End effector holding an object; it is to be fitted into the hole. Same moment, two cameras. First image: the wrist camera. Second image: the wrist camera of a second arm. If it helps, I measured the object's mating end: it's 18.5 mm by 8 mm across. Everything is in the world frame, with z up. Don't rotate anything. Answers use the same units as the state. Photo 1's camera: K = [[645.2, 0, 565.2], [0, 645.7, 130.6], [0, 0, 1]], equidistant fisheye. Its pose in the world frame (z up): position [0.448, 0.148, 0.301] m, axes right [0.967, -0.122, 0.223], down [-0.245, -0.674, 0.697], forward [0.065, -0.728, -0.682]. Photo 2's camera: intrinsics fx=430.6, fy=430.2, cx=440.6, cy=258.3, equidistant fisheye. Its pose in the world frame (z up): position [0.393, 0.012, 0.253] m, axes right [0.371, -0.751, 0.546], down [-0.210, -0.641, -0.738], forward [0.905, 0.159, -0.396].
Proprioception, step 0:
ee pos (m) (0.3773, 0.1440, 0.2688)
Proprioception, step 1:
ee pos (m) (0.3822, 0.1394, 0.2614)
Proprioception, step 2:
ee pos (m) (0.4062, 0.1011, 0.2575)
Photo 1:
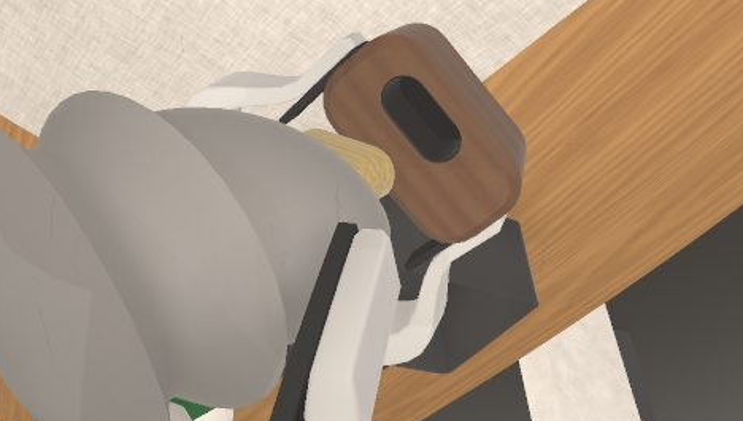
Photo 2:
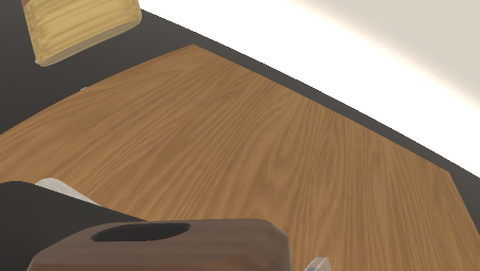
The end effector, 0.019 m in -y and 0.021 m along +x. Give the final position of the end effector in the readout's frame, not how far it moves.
(0.4272, 0.0821, 0.2575)
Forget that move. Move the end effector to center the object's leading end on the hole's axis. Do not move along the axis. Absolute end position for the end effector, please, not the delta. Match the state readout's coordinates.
(0.4112, 0.0994, 0.2592)
